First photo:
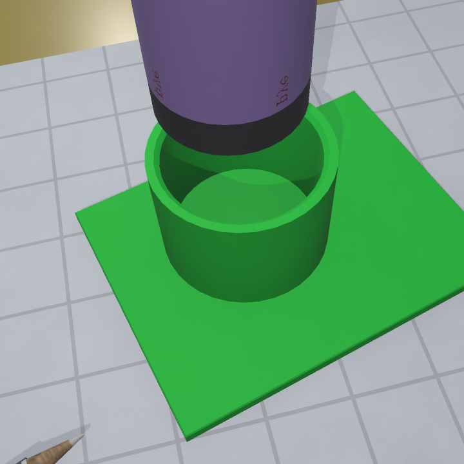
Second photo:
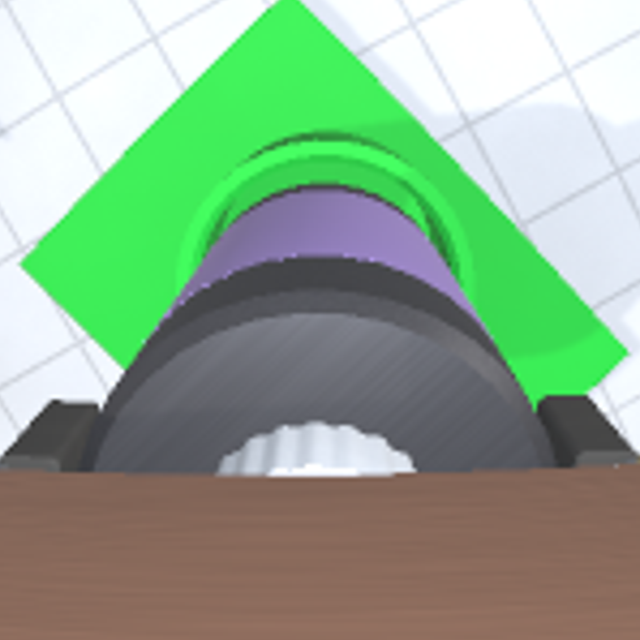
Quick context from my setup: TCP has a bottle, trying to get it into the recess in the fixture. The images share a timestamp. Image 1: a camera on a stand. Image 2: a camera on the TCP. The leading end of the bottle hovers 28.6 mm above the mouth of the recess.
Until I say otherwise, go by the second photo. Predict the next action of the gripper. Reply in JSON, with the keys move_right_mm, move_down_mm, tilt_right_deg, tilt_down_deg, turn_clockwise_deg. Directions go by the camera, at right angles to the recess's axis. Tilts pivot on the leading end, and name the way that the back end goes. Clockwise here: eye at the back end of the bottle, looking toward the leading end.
{"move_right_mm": 0.2, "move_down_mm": 2.8, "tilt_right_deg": 0, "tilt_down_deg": 0, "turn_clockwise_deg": 0}
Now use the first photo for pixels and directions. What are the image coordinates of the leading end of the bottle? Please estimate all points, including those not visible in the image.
(230, 98)
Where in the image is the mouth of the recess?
(241, 151)
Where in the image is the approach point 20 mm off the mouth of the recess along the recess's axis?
(239, 116)
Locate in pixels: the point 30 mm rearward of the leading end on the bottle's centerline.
(226, 31)
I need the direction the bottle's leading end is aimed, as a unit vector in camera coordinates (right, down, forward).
[0.04, 0.54, 0.84]
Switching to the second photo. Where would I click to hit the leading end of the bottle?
(324, 305)
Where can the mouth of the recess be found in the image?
(325, 291)
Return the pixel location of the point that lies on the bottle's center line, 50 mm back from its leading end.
(322, 371)
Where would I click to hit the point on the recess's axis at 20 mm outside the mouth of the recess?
(325, 309)
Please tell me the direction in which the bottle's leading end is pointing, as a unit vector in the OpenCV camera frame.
[0.03, -0.18, 0.98]
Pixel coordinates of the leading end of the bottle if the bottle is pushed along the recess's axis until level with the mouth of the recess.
(324, 280)
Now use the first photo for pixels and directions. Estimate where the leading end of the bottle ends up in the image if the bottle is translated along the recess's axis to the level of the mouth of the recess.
(234, 150)
